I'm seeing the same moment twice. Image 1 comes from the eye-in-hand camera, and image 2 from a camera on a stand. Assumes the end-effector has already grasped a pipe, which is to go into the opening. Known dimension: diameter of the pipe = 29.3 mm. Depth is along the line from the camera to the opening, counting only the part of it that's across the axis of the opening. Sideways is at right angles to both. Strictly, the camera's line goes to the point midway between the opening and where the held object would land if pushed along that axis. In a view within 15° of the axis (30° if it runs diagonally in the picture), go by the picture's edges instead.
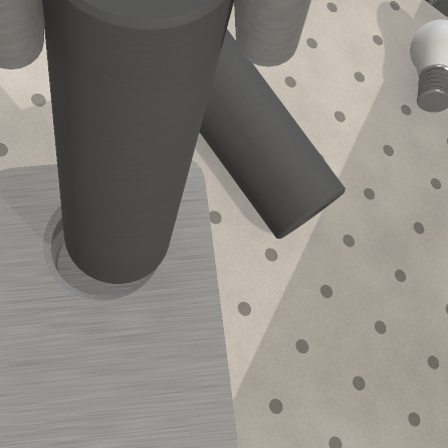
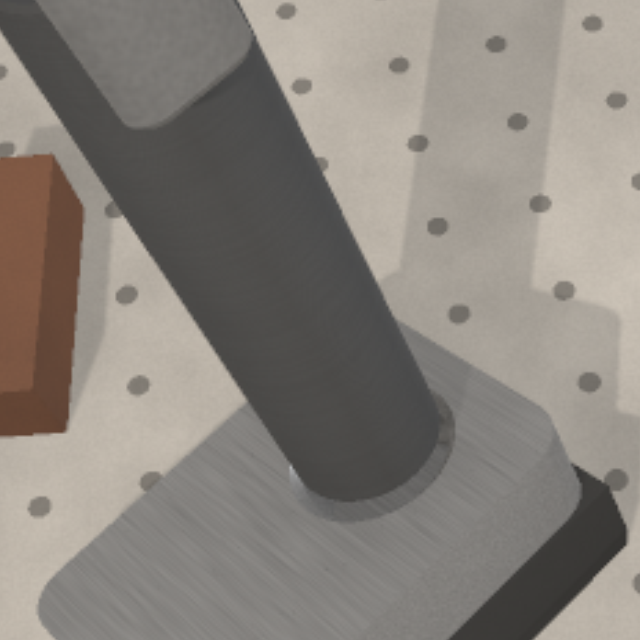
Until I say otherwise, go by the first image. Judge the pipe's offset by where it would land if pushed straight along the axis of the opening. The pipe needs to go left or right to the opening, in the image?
Left

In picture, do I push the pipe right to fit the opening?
No

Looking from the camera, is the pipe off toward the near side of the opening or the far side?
Near side

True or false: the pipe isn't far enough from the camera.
True

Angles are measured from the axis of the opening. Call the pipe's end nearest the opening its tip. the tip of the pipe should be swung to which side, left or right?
right

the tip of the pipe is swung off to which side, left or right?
left

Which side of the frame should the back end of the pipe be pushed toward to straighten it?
Left
